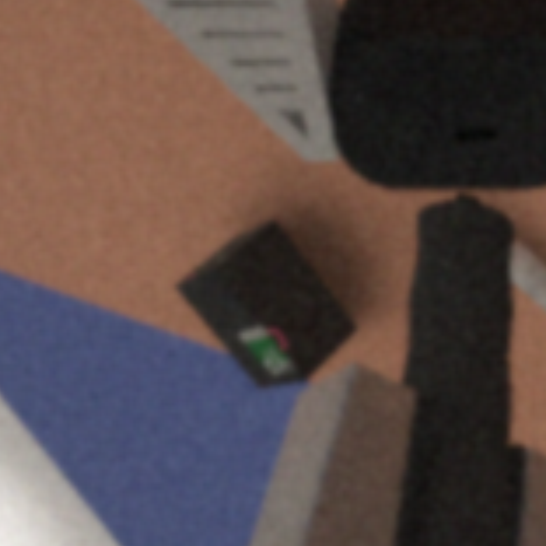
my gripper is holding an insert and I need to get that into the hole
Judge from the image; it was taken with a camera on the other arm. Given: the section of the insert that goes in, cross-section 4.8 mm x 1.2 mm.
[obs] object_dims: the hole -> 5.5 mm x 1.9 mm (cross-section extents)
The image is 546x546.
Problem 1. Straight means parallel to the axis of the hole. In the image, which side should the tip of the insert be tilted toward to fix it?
Left
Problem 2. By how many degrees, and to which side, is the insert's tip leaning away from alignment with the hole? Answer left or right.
2 degrees, right
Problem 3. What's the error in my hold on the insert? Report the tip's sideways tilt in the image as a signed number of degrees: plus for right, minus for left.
2°
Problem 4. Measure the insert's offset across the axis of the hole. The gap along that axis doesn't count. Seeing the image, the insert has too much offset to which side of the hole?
The left
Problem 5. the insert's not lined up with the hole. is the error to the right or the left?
to the left
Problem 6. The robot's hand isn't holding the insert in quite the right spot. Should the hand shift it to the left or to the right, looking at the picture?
It should shift it to the right.
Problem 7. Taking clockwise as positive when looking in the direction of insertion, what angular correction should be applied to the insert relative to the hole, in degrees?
-11°
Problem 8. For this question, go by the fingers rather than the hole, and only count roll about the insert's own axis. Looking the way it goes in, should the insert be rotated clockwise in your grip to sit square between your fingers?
Yes
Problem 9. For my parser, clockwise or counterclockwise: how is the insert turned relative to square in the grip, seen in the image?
counterclockwise
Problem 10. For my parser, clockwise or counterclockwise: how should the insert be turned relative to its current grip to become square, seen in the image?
clockwise
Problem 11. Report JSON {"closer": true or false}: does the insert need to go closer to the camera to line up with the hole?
{"closer": true}
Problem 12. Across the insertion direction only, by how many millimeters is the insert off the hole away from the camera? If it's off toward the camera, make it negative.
+1.1 mm
